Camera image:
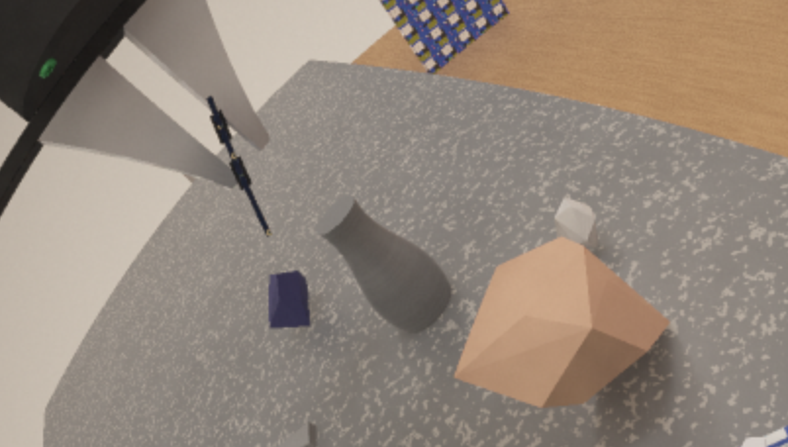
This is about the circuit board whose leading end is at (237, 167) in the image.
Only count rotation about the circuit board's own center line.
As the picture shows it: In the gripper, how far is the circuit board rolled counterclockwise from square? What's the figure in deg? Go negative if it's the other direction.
-24
